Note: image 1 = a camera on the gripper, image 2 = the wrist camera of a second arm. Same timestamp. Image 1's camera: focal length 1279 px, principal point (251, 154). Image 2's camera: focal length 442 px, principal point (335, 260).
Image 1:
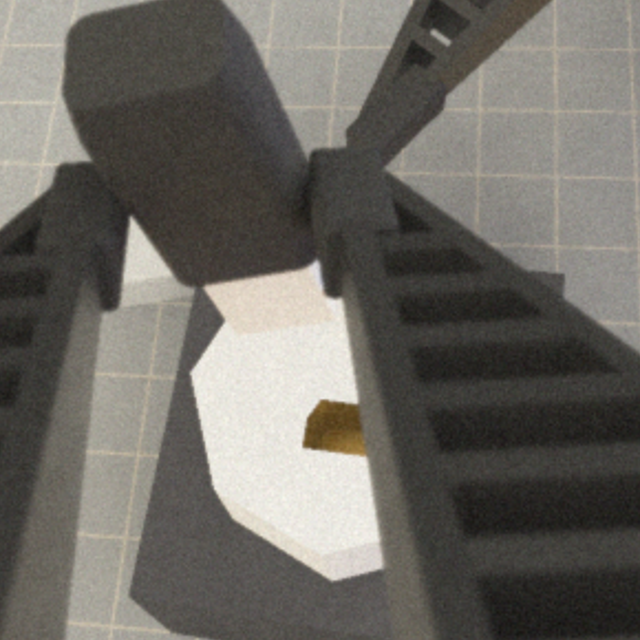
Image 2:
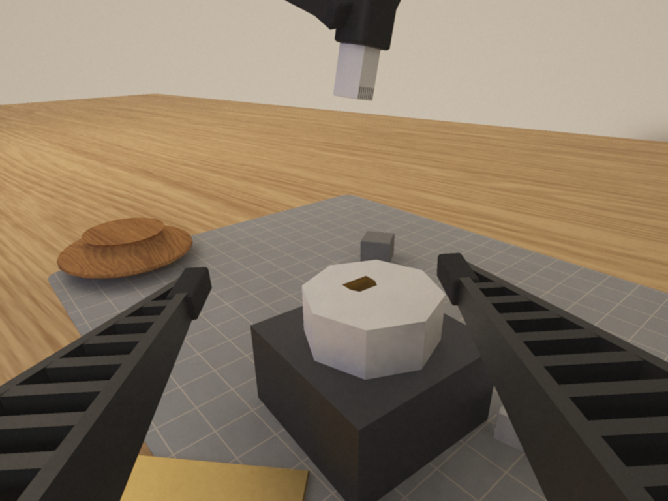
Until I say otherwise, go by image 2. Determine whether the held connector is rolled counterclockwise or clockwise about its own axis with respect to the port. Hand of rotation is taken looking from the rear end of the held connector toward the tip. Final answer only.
Counterclockwise

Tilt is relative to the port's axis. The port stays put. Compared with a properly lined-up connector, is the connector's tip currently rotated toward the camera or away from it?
The tip is rotated 3° toward the camera.

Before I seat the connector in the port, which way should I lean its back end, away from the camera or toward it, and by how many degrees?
Toward the camera, by 3 degrees.

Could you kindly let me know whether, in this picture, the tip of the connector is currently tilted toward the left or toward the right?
The tip is tilted toward the left.

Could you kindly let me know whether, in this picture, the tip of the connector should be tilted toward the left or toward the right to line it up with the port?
The tip should be tilted toward the right.

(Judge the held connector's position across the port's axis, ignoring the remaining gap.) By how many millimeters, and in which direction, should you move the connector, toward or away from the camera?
4 mm toward the camera
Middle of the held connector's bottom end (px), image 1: (285, 297)
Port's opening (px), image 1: (342, 427)
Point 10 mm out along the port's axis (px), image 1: (337, 408)
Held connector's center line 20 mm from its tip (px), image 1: (237, 213)
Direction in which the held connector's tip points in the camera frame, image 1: [0.28, 0.54, 0.79]
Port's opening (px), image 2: (361, 284)
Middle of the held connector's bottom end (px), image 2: (354, 98)
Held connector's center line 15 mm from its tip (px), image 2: (361, 49)
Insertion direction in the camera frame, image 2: [0.01, 0.91, 0.42]
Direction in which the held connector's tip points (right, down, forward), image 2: [-0.14, 0.92, 0.38]
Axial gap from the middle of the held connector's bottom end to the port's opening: 6.8 cm
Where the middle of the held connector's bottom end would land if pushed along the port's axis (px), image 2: (353, 279)
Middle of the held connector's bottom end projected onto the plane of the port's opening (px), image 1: (336, 458)

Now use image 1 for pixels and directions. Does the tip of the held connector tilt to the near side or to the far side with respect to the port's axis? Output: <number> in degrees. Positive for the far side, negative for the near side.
-6

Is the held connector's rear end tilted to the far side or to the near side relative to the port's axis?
Far side
